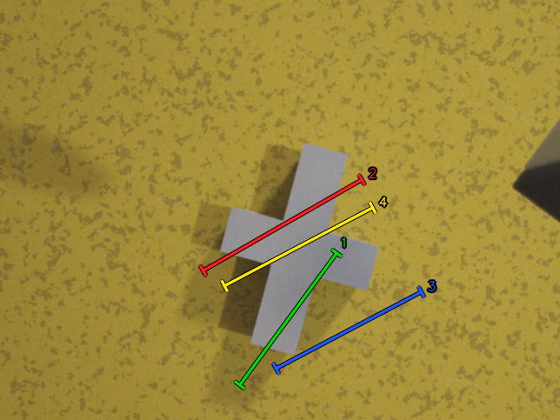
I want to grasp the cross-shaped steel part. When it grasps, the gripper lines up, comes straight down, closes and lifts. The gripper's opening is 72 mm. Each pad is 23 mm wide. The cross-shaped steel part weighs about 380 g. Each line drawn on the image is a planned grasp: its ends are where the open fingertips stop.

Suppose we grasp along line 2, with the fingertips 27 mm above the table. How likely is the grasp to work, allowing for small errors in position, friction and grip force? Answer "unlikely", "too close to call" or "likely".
unlikely
